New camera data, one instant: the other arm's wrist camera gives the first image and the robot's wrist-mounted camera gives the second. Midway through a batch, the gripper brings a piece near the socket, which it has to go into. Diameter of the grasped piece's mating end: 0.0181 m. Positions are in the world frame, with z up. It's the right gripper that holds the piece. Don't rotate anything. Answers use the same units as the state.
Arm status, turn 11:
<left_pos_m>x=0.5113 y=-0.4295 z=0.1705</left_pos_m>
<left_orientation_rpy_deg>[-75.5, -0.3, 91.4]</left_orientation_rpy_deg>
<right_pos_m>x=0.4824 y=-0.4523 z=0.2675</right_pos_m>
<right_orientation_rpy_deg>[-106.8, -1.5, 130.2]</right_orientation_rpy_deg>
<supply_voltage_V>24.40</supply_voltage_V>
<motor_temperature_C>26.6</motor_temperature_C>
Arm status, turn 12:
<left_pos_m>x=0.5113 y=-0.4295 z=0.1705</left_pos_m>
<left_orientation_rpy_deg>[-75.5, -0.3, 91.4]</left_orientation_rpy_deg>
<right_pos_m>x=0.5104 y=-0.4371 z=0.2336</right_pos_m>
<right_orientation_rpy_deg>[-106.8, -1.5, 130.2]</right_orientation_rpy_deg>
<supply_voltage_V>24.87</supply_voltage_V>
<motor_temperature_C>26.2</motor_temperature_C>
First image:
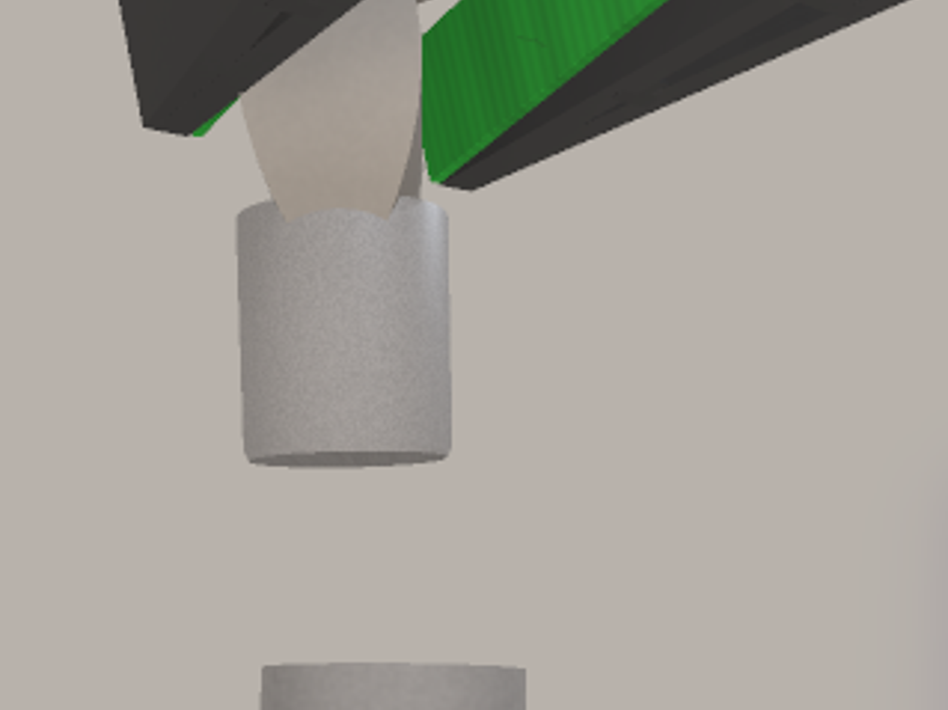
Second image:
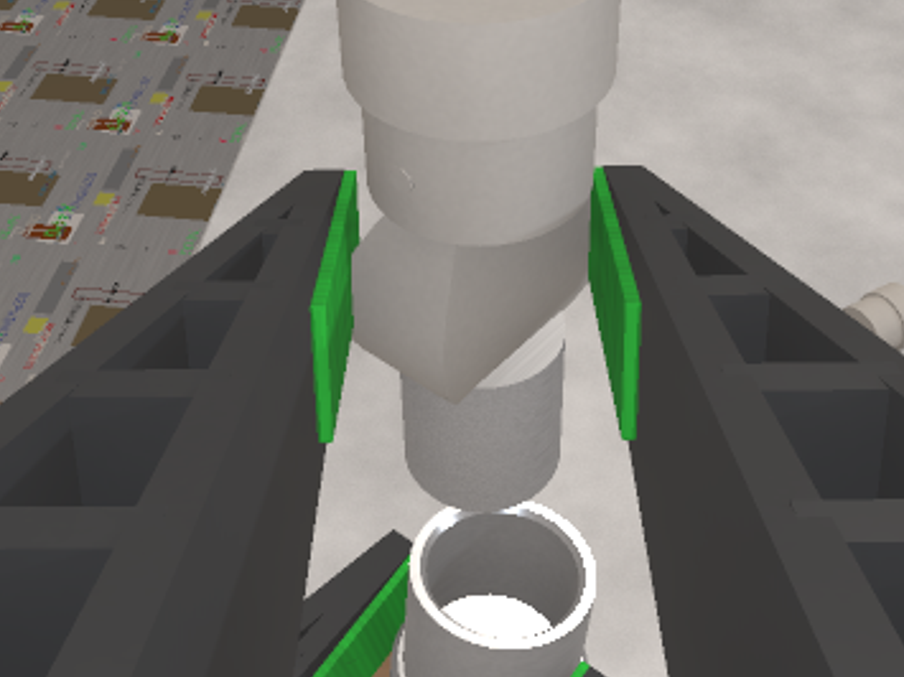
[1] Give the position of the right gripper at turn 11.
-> x=0.4824 y=-0.4523 z=0.2675

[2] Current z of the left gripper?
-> 0.1705 m

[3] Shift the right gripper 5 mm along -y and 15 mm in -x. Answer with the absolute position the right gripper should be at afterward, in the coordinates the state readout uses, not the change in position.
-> x=0.4954 y=-0.4421 z=0.2336
